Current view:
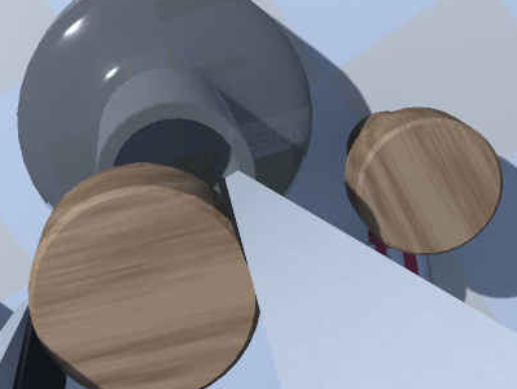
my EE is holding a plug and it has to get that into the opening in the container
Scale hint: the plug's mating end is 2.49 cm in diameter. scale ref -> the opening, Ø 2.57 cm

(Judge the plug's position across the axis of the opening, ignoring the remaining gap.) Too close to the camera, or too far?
Too far.
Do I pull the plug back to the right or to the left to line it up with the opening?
right
